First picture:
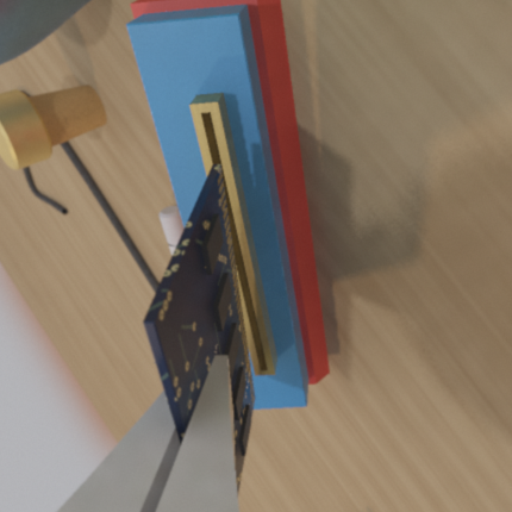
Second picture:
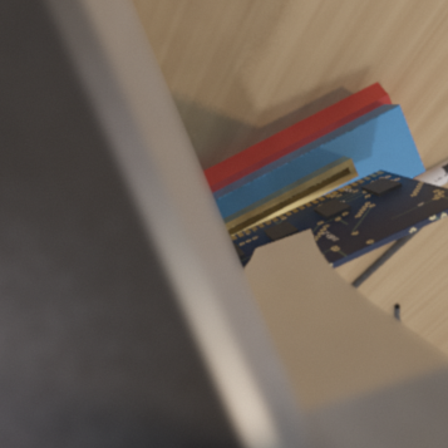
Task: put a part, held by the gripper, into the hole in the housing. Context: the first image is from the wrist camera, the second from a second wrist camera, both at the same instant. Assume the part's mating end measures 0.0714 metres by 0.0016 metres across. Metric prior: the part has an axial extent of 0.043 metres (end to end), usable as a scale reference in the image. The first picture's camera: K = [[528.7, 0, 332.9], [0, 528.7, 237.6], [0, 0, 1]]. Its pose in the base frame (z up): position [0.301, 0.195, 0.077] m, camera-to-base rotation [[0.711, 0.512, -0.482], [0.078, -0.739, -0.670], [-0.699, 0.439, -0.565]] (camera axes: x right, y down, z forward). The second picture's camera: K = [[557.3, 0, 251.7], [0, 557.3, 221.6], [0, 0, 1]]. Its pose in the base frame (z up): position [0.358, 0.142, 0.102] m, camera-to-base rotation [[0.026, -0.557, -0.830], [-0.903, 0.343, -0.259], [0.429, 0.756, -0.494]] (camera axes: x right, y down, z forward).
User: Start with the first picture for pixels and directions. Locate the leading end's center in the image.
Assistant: (237, 300)
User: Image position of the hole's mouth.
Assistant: (239, 261)
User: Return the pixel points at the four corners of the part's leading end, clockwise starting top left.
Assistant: (213, 170), (222, 170), (255, 393), (249, 393)
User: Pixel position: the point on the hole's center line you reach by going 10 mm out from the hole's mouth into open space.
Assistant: (232, 288)
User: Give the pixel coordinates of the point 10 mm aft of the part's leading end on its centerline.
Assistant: (229, 332)
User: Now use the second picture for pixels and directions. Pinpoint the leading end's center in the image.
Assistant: (265, 223)
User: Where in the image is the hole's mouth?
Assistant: (236, 229)
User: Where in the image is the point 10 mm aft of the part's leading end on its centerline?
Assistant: (276, 232)
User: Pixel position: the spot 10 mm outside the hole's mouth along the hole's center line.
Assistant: (241, 238)
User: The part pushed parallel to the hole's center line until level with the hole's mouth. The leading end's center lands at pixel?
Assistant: (262, 220)
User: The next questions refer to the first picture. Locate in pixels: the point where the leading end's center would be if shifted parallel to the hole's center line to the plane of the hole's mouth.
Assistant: (240, 288)
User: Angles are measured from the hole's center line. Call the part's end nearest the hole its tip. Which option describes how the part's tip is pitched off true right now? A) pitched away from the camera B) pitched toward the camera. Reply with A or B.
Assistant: B
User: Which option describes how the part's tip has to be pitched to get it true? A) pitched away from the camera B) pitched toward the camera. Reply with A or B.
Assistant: A
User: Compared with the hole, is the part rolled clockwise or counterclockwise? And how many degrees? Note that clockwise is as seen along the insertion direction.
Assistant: 5° clockwise
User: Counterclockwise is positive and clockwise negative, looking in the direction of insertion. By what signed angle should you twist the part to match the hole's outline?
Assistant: +5°
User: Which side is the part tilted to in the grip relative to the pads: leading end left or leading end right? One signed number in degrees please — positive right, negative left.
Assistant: 1
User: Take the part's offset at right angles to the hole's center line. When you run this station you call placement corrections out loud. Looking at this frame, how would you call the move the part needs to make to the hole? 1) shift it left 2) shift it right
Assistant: 1
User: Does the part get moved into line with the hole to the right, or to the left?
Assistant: left
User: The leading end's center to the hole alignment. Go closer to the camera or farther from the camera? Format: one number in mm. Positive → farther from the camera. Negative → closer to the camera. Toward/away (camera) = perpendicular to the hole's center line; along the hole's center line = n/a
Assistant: -7.5
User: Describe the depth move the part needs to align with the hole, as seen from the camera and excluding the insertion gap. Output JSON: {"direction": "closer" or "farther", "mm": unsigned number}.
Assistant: {"direction": "closer", "mm": 7.5}
